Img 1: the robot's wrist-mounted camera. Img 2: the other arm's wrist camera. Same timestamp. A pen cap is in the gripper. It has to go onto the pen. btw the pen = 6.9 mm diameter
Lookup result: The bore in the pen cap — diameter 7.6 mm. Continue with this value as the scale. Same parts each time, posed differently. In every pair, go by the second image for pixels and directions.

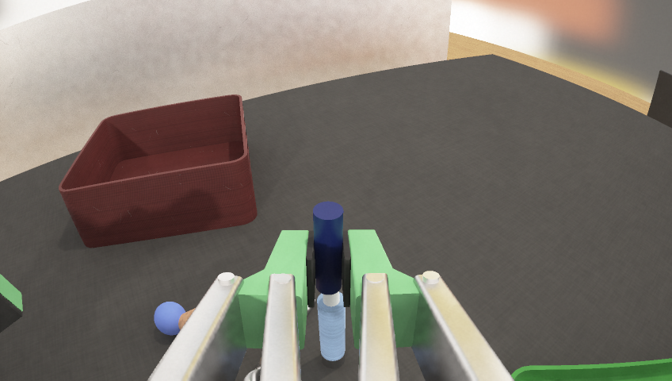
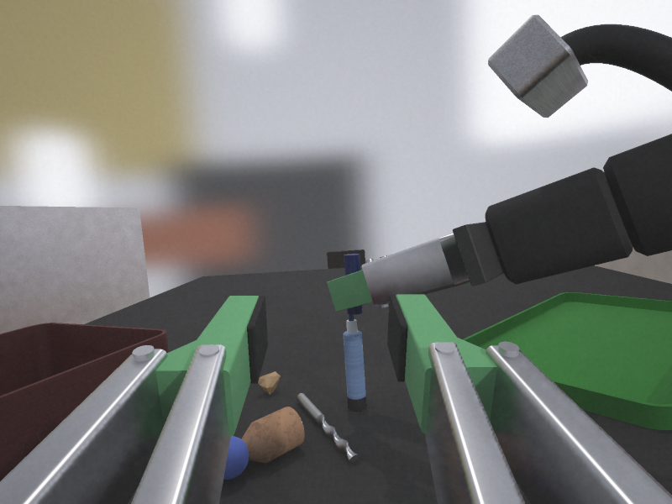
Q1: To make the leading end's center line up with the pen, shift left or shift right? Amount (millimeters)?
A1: 2 mm left

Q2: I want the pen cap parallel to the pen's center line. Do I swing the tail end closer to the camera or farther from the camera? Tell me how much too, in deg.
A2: 1 degree closer

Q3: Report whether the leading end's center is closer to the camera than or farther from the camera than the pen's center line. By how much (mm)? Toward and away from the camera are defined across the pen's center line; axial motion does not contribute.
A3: 3 mm closer

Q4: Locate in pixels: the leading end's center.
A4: (355, 312)

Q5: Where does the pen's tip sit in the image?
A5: (350, 312)

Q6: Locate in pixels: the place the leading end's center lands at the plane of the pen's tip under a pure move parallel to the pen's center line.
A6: (355, 313)

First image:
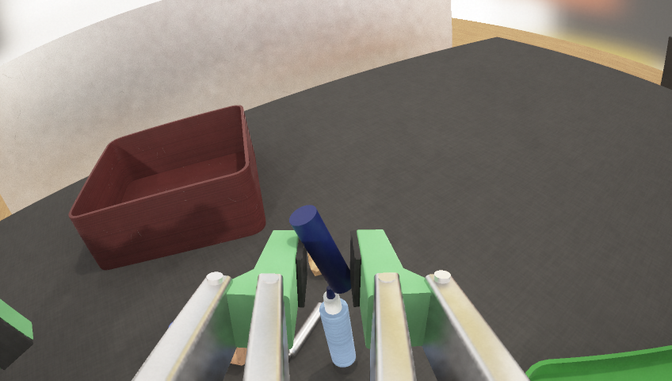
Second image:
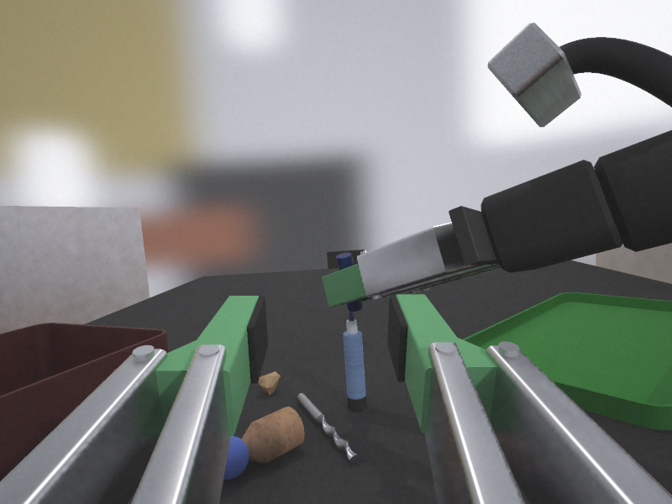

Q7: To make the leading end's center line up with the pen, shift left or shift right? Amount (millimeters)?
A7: 3 mm left

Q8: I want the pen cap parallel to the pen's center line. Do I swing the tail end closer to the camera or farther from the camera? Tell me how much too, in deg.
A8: 12 degrees farther

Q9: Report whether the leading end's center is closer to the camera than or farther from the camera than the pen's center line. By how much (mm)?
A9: 4 mm farther

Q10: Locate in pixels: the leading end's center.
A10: (355, 308)

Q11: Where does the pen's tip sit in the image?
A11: (350, 312)

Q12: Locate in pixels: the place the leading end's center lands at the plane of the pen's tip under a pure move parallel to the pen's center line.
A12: (355, 310)
